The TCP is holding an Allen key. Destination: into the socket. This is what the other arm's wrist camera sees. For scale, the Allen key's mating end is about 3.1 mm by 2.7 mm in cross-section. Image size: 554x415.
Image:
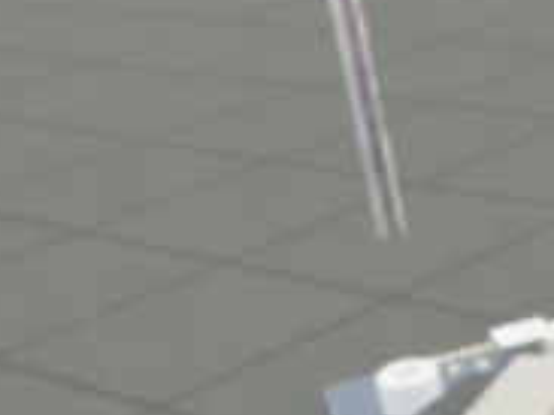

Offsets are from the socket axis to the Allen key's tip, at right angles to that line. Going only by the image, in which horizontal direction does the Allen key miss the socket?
Rightward
